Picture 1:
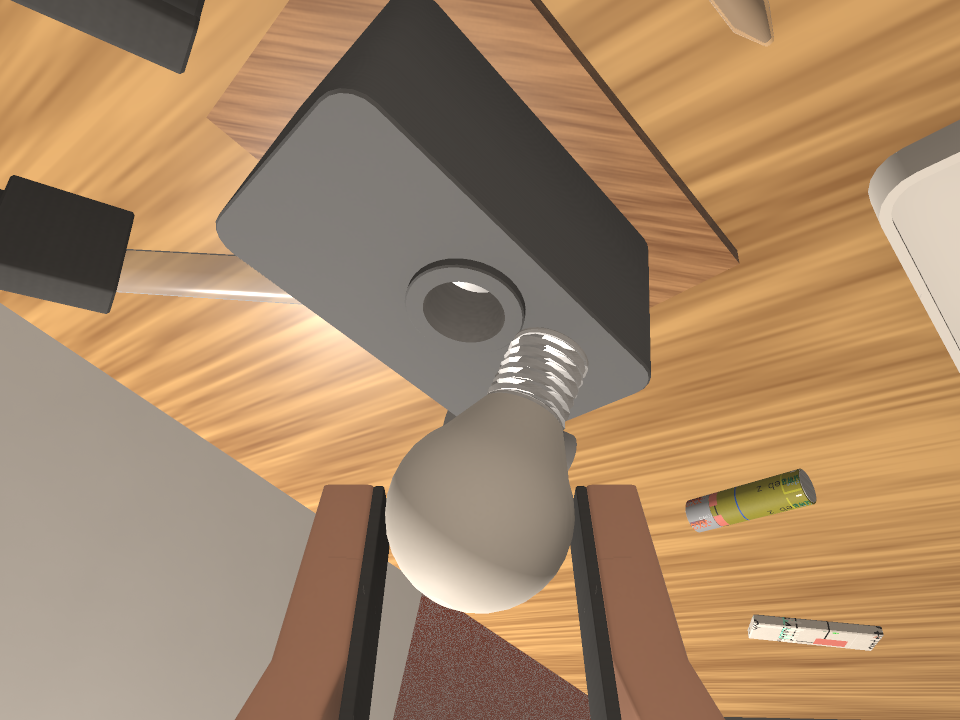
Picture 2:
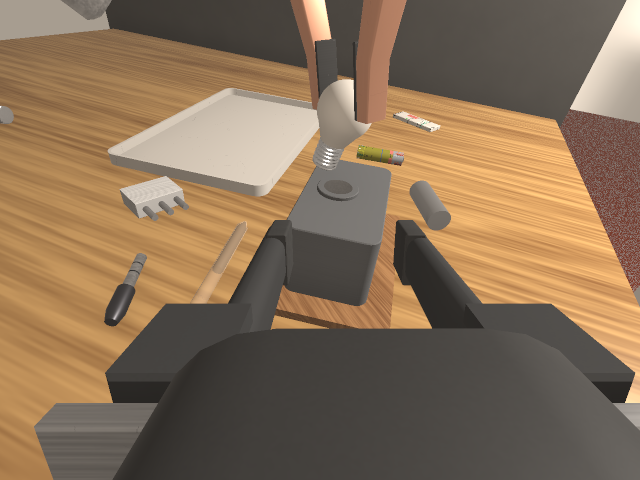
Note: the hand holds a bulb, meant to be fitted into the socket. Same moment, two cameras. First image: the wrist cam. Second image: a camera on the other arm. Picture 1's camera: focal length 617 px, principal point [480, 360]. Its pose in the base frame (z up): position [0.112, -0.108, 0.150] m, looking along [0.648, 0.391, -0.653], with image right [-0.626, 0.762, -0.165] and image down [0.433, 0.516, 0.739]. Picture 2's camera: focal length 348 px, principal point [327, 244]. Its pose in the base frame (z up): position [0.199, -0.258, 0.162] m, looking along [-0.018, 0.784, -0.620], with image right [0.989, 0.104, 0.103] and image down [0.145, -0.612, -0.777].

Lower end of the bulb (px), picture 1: [551, 352]
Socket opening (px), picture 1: [463, 313]
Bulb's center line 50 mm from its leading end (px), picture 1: [449, 581]
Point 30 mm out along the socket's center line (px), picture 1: [434, 425]
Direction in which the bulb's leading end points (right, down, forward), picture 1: [0.40, -0.77, 0.50]
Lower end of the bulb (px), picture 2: [324, 162]
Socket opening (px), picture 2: [338, 186]
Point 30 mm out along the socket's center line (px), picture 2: [344, 140]
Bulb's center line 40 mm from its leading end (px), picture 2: [347, 106]
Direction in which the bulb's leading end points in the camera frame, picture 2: [-0.34, 0.65, 0.68]
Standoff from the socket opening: 0.70 cm
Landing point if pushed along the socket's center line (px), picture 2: [323, 172]
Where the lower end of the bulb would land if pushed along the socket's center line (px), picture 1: [554, 328]
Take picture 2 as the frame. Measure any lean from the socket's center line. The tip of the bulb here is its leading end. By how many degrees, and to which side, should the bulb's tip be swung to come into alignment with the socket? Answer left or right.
14.7 degrees, right
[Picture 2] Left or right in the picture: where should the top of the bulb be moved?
Left
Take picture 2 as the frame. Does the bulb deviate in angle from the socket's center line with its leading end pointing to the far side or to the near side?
Far side
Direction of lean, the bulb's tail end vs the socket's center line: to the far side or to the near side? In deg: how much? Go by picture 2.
Near side, 6.6°
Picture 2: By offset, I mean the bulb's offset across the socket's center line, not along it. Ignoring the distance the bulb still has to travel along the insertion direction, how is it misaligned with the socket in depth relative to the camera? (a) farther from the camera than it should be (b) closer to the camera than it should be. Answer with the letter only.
a
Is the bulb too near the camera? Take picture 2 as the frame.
No
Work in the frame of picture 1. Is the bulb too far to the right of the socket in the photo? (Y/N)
Y
